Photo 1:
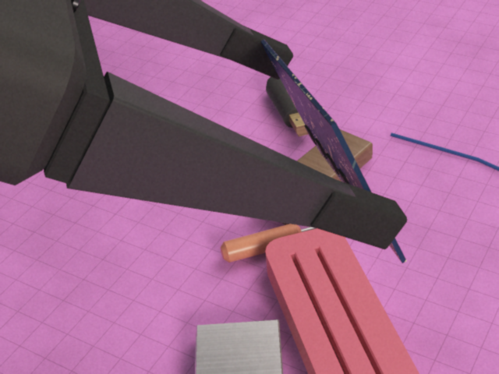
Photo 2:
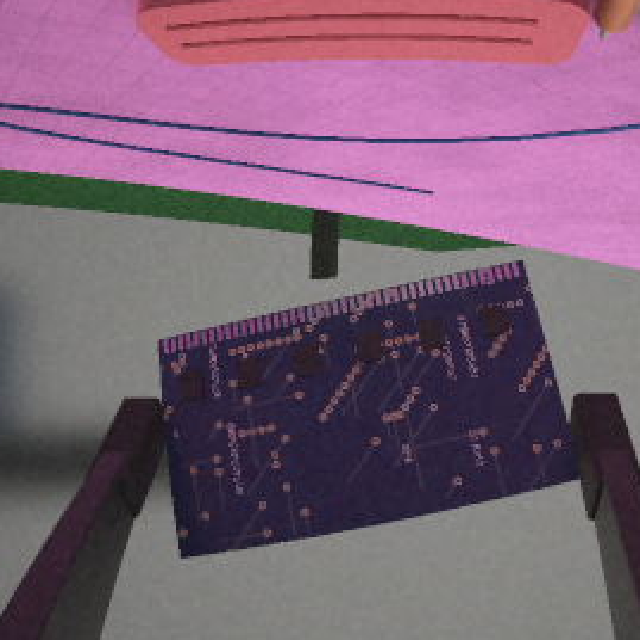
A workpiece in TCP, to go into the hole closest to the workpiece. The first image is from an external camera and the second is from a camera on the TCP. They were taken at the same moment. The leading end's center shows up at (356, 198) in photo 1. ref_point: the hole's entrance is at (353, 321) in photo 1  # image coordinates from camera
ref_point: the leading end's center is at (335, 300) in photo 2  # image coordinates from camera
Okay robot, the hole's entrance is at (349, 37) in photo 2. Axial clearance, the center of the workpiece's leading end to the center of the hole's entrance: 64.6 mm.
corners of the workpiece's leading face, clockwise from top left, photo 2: (165, 337), (513, 261), (513, 264), (168, 340)
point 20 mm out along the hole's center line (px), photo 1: (354, 287)
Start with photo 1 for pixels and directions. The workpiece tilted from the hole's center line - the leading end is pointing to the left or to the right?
right
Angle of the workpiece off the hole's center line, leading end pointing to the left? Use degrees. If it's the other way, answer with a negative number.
-24
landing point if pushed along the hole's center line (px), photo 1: (353, 321)
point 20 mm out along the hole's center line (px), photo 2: (344, 112)
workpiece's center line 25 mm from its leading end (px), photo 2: (353, 404)
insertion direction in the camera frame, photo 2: [0.03, -1.00, -0.03]
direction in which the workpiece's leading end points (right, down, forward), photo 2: [-0.21, -0.92, 0.32]
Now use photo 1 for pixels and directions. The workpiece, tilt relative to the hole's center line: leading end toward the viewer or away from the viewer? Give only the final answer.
toward
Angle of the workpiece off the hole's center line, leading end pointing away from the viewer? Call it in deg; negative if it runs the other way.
-5
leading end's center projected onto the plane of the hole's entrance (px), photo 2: (349, 37)
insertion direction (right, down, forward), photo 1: [0.07, 0.76, 0.64]
